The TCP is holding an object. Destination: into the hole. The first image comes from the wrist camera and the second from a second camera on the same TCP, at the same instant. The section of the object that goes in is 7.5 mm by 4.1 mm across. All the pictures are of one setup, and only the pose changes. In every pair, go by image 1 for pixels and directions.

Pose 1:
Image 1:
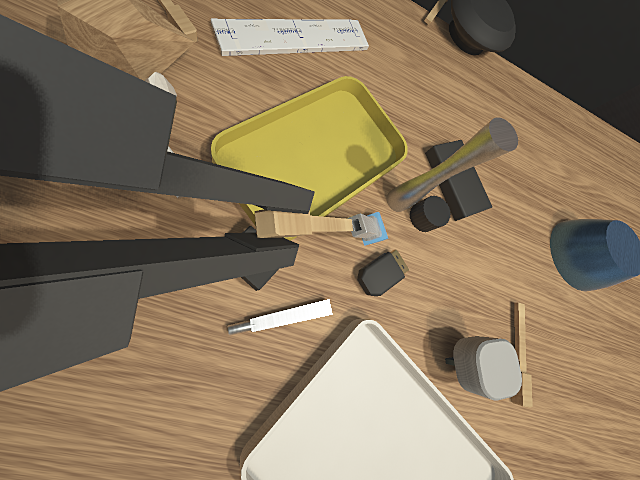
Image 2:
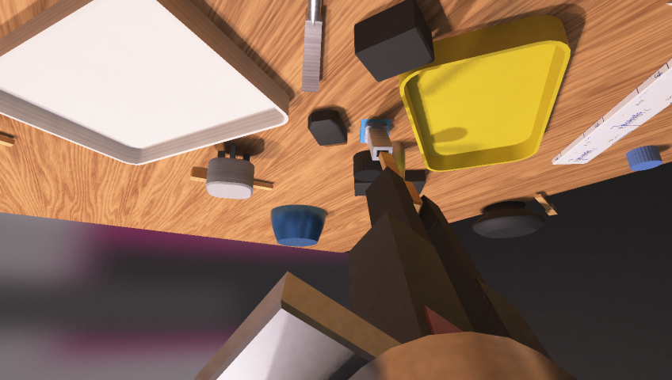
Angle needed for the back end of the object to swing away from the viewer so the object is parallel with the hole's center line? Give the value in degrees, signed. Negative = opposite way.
-4
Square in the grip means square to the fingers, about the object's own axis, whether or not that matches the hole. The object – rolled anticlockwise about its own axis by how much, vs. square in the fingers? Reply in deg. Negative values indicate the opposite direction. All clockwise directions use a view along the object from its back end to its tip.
26
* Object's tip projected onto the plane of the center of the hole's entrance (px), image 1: [353, 226]
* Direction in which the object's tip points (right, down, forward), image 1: [0.45, -0.02, 0.89]

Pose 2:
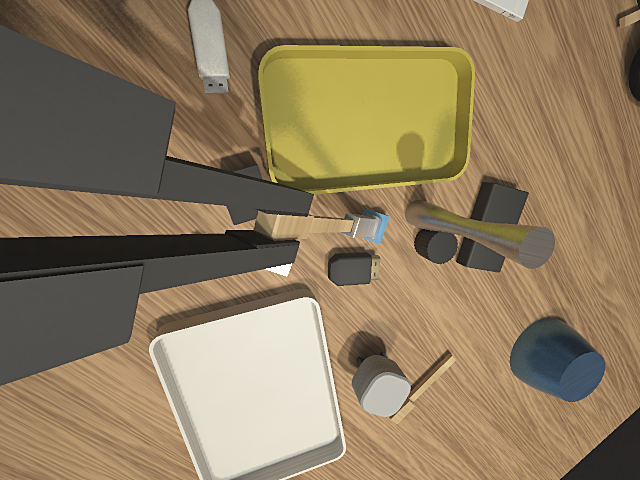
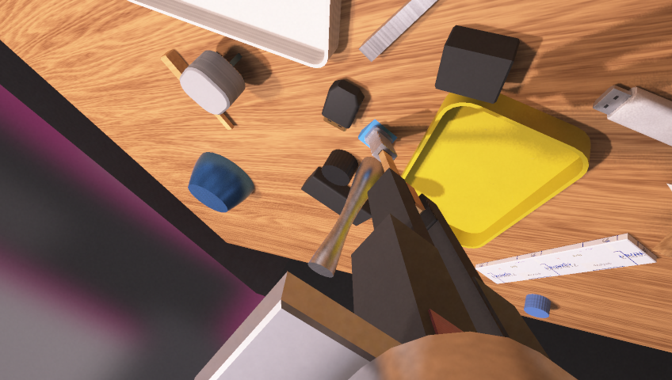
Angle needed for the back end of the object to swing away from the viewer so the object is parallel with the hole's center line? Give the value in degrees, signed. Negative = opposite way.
0
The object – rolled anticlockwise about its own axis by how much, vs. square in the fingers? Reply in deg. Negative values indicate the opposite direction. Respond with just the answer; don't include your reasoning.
0
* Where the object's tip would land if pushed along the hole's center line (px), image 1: [349, 225]
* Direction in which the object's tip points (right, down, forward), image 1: [0.45, -0.02, 0.89]

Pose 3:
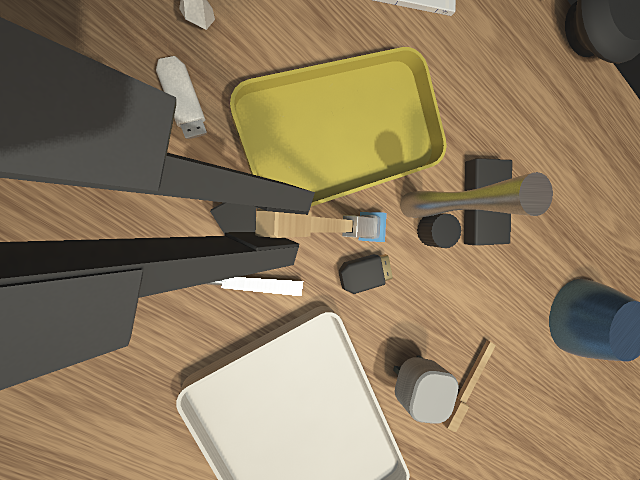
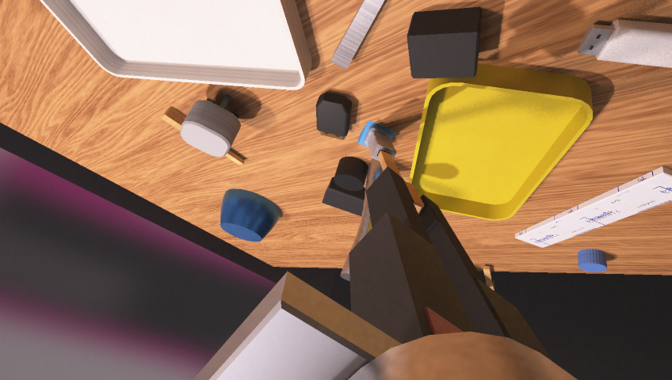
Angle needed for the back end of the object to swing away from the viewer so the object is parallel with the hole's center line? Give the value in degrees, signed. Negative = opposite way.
0
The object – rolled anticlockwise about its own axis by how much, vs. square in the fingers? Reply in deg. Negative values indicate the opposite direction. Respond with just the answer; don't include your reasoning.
16
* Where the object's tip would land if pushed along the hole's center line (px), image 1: [349, 226]
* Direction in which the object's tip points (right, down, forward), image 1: [0.45, -0.02, 0.89]

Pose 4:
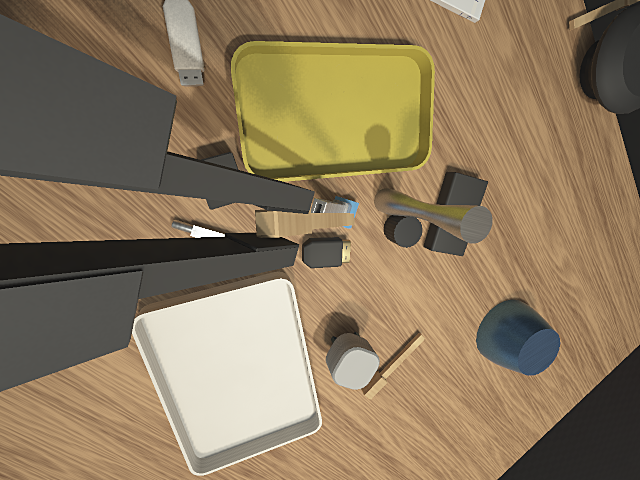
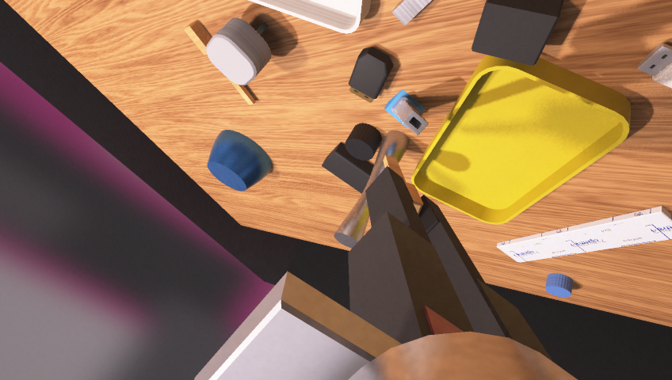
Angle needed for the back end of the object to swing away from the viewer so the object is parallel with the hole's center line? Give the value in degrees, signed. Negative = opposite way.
-2
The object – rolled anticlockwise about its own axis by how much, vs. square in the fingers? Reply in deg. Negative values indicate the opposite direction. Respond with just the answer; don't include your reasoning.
21
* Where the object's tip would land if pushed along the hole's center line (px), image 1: [354, 219]
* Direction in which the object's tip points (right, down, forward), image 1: [0.47, -0.07, 0.88]

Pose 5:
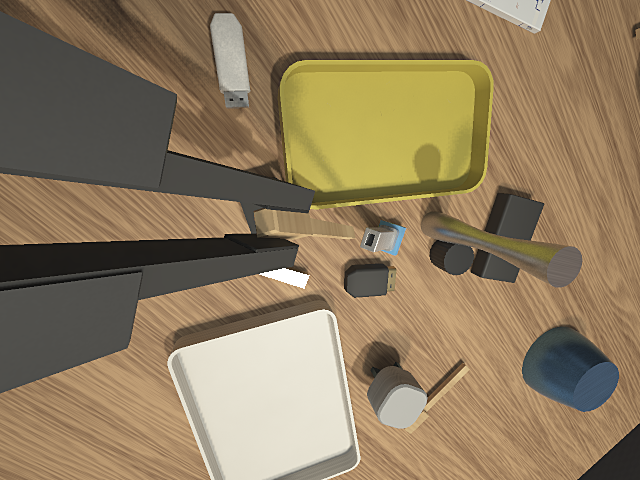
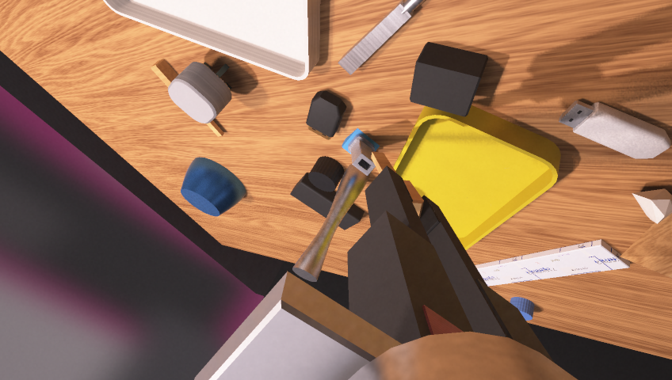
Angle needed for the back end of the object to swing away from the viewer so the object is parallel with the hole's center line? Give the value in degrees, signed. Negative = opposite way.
-1
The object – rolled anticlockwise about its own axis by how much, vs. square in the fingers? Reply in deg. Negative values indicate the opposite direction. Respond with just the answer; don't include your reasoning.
31
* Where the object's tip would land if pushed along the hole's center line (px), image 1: [354, 232]
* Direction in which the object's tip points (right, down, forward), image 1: [0.47, 0.04, 0.88]
